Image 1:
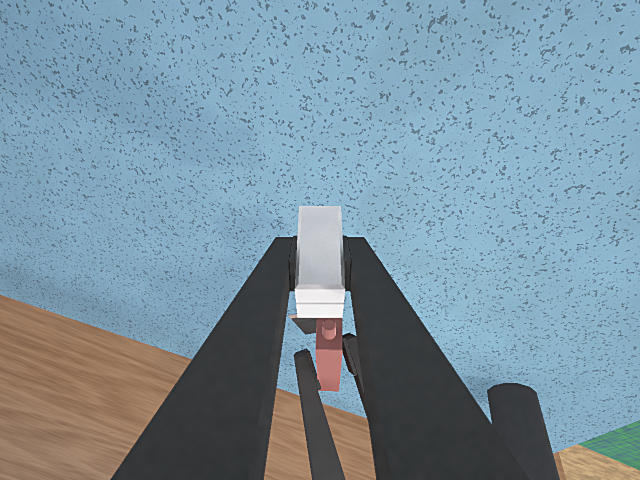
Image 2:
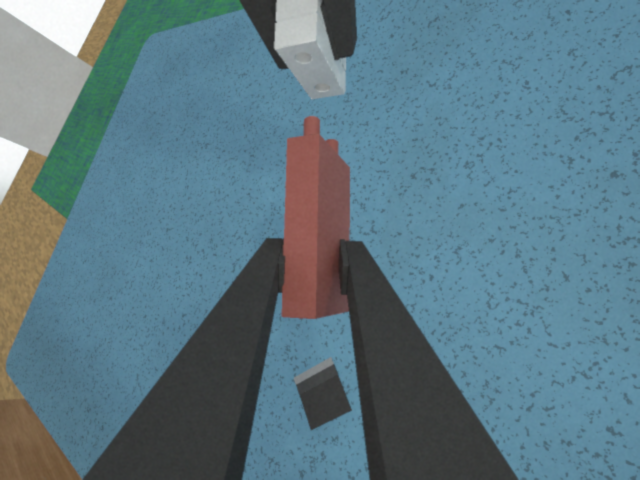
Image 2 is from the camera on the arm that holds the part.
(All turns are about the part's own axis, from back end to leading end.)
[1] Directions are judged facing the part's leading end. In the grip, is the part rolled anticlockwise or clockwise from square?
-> clockwise
